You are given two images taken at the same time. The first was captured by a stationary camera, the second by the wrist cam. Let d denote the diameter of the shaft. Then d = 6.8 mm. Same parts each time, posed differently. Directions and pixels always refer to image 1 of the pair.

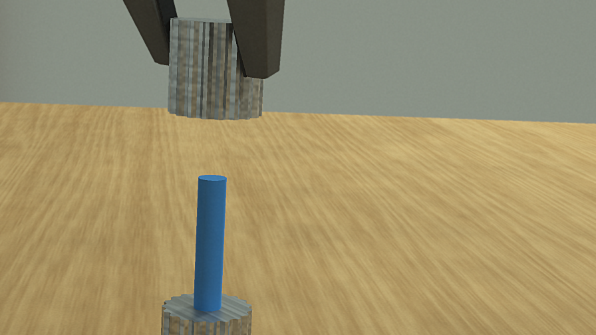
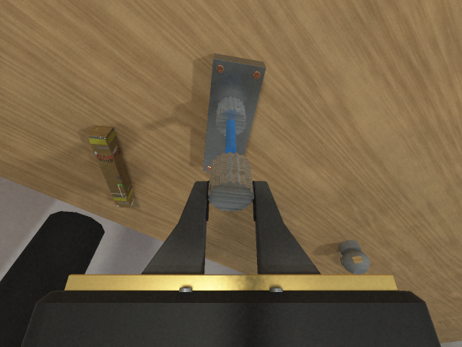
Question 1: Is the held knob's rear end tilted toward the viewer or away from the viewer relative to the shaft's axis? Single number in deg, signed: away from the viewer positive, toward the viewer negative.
0
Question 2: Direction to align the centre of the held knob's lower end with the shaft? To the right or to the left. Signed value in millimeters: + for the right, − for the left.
0
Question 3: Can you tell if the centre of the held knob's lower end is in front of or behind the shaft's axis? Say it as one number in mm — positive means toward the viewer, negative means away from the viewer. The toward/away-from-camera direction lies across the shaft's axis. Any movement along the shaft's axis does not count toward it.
0
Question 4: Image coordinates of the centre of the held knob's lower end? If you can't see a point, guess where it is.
[215, 113]
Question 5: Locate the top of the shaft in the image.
[212, 177]
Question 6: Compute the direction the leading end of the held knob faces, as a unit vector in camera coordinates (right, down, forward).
[-0.06, 0.98, 0.19]
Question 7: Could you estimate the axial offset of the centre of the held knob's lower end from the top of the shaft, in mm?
16 mm

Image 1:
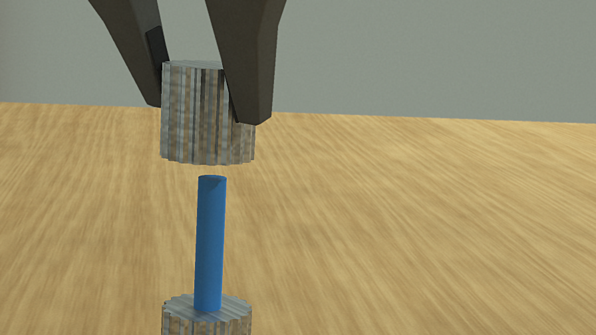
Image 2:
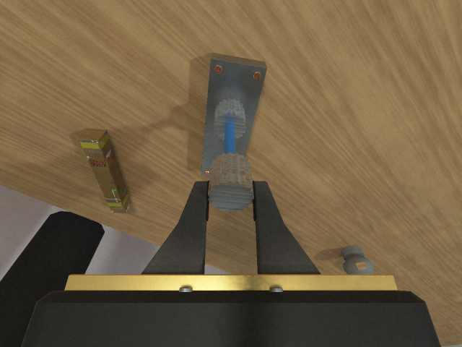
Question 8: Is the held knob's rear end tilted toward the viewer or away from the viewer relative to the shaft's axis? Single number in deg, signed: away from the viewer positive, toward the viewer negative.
0
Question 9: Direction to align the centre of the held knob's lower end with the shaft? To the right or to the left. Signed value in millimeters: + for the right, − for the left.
1
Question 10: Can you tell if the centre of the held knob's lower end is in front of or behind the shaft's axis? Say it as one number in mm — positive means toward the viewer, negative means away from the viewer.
3
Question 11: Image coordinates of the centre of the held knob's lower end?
[207, 156]
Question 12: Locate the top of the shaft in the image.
[212, 177]
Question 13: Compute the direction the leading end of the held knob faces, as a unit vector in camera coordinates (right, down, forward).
[-0.06, 0.98, 0.19]
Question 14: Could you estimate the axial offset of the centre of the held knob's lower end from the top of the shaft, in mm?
6 mm

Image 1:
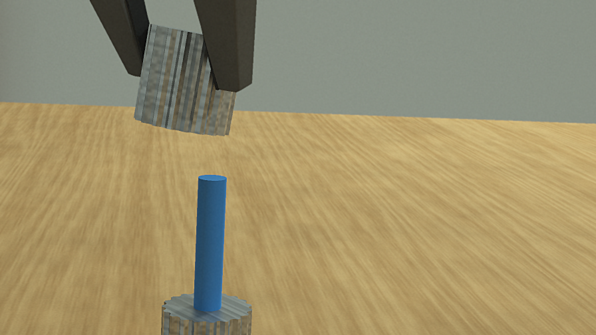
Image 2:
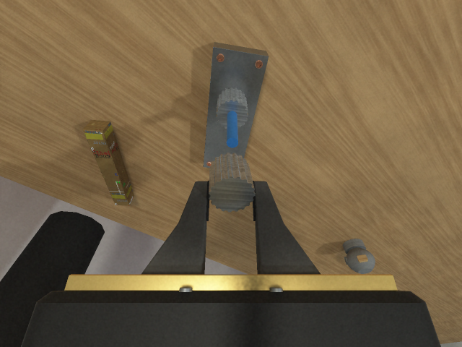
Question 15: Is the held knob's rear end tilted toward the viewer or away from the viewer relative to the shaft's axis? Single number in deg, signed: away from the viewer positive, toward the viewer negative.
3
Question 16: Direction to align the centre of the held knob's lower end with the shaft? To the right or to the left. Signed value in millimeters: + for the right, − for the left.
8
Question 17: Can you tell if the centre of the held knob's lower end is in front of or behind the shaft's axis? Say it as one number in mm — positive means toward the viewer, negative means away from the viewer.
5
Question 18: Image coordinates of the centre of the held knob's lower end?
[181, 126]
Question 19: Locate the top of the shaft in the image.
[212, 177]
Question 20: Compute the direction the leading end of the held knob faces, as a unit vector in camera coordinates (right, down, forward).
[-0.19, 0.97, 0.13]
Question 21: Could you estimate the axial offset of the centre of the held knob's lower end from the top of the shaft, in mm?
13 mm

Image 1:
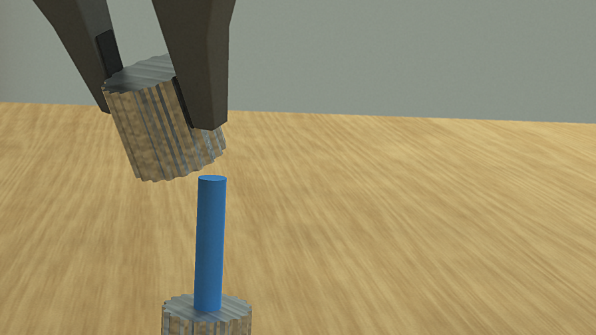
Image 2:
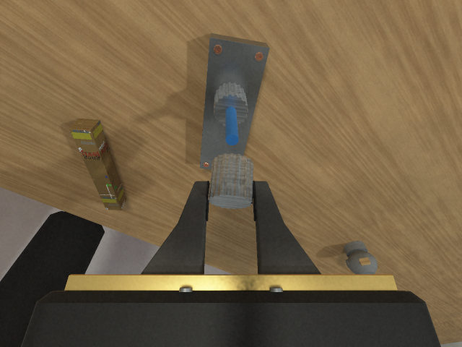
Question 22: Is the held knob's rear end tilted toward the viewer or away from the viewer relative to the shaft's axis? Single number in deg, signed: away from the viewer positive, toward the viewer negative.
-13
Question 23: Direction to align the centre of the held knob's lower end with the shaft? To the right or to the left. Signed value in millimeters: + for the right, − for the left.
8
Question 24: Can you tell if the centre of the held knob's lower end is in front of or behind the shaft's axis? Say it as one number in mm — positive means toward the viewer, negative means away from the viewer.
8
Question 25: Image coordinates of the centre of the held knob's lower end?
[180, 158]
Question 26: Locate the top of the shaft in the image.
[212, 177]
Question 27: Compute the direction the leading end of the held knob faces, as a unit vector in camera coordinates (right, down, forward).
[0.26, 0.87, 0.41]
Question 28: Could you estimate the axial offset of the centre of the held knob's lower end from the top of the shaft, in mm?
6 mm

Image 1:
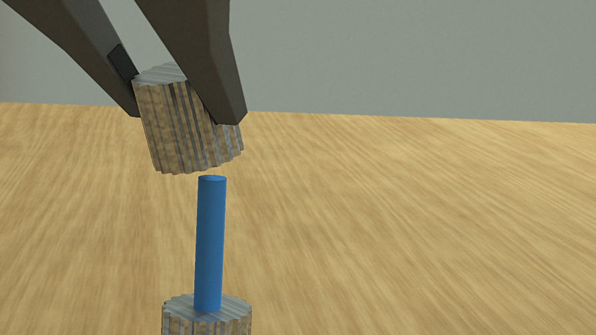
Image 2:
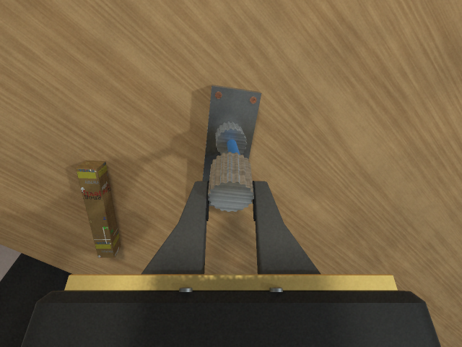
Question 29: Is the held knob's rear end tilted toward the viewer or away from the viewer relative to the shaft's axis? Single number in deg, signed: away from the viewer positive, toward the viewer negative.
-9
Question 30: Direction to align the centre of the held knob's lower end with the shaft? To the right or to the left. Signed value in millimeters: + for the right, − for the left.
3
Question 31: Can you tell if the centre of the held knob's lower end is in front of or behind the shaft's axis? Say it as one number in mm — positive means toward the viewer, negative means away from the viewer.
-1
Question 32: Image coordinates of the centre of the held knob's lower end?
[199, 156]
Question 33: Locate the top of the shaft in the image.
[212, 177]
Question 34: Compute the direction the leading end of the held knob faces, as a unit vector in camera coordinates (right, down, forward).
[0.19, 0.92, 0.35]
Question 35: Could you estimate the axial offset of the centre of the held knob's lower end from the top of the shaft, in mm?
5 mm
